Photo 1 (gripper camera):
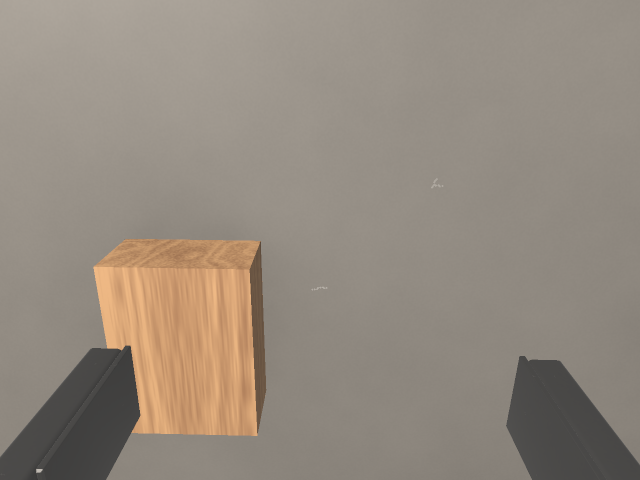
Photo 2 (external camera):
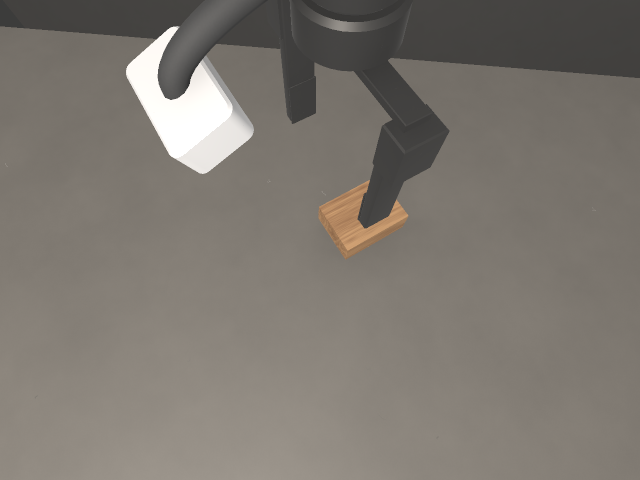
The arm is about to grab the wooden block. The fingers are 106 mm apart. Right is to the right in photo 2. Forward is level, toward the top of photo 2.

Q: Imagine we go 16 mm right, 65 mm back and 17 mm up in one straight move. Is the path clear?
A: Yes
